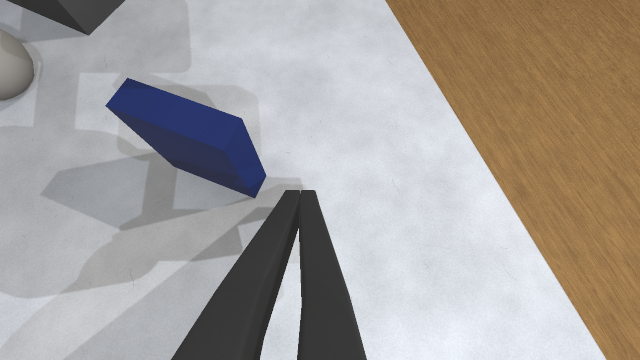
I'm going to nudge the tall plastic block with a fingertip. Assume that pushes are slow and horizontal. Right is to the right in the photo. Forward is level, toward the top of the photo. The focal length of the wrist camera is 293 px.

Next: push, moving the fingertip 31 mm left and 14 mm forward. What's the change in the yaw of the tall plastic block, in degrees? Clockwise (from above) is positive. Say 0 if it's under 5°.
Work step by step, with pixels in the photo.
The push goes from (300, 203) to (247, 179).
In the photo, it goes mostly left.
The center of mass is at (201, 147). Projected to the push's height, it's at (214, 163).
The push's line passes through the center of mass.
Pushing left, through the center of mass, slides it with almost no turn.
Answer: 0

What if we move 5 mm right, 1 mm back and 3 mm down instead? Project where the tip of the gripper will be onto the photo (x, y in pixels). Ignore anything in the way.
(310, 207)

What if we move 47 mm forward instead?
(302, 129)
